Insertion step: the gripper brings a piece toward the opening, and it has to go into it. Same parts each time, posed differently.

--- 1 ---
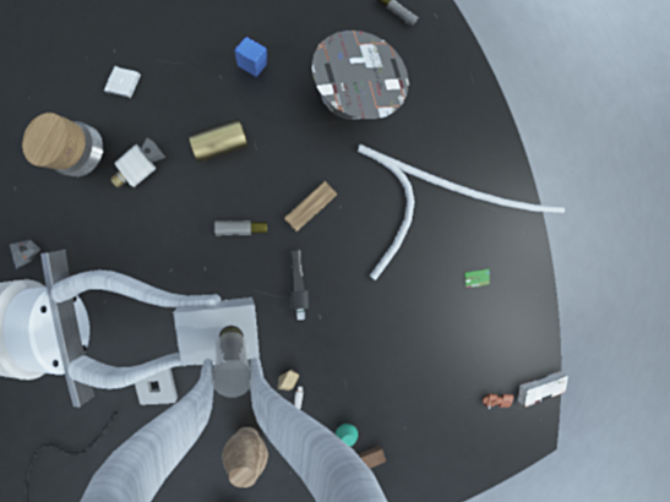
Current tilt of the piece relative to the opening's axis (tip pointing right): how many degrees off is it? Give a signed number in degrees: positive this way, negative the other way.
0
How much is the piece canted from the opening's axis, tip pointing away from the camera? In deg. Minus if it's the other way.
0
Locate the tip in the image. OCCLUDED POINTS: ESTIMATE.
[231, 337]
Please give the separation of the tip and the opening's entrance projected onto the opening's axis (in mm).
0.2 mm

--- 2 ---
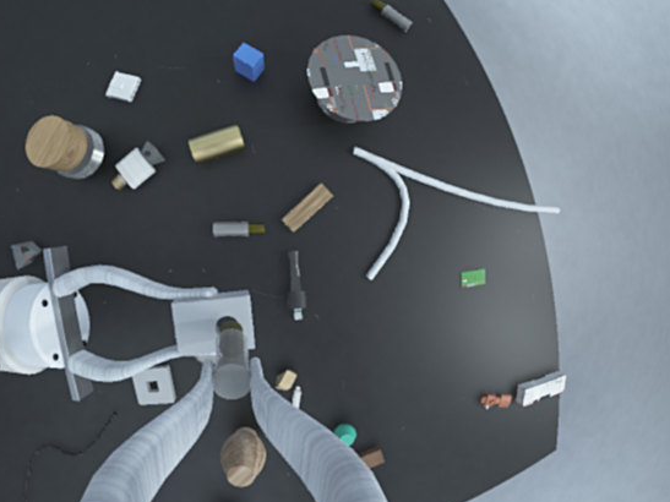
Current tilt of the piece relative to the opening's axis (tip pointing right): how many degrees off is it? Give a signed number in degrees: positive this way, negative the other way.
0
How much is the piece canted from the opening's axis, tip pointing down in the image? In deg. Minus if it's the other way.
-7
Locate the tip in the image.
[231, 330]
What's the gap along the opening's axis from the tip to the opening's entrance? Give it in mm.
Hard to tell when looking along the axis: probably 0 to 18 mm. A look from the side would settle it.

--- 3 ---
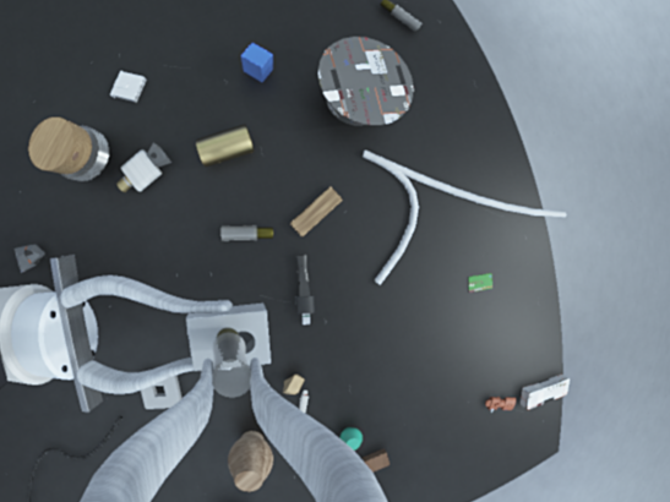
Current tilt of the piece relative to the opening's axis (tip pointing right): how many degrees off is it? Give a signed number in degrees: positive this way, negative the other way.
-2
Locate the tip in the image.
[227, 338]
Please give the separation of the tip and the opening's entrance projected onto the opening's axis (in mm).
0.8 mm

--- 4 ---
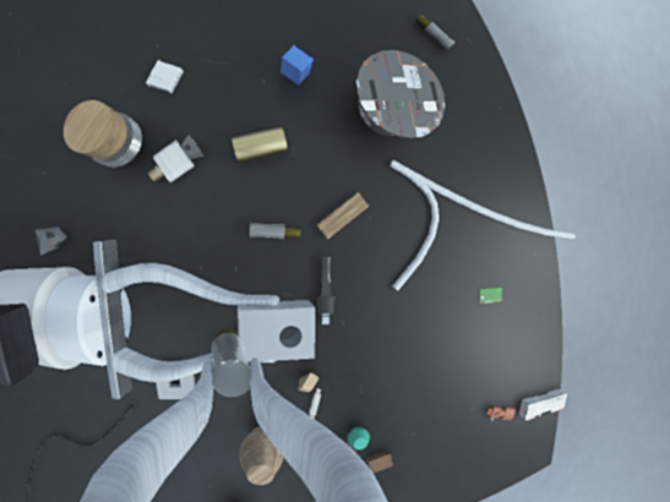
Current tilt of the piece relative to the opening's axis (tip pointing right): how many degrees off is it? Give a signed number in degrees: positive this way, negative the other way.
-3
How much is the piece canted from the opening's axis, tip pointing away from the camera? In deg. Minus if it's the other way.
0
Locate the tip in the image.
[226, 338]
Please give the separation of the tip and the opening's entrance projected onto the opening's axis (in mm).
6.8 mm

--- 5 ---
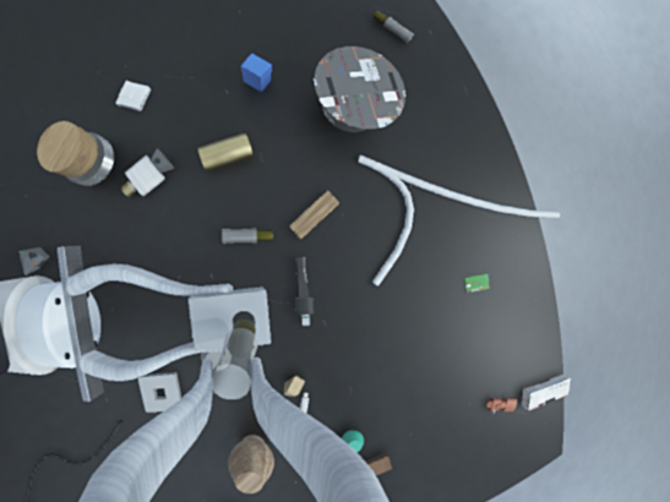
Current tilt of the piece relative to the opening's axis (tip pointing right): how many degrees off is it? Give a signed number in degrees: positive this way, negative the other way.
8
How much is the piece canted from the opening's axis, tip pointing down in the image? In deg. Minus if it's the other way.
-10
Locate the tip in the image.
[244, 329]
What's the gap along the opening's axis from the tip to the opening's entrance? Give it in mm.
Hard to tell when looking along the axis: probably 2 to 20 mm. A look from the side would settle it.

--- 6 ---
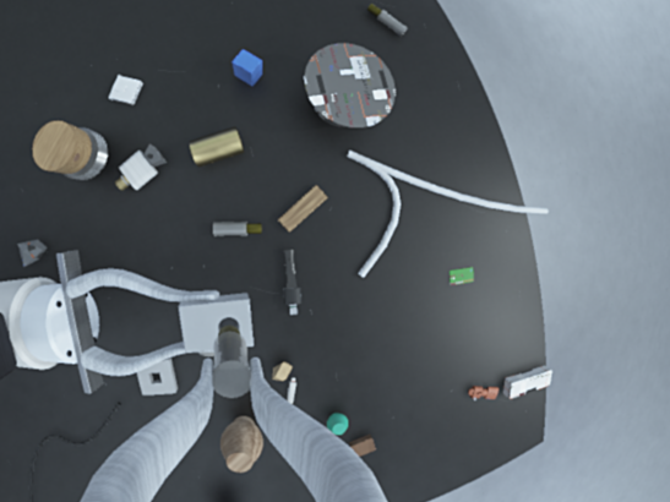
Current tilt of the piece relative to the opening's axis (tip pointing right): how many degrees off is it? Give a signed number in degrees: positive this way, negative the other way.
-1
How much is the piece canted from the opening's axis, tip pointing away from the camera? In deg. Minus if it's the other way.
-1
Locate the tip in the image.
[229, 336]
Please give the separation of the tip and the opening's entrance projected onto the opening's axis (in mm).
24.8 mm
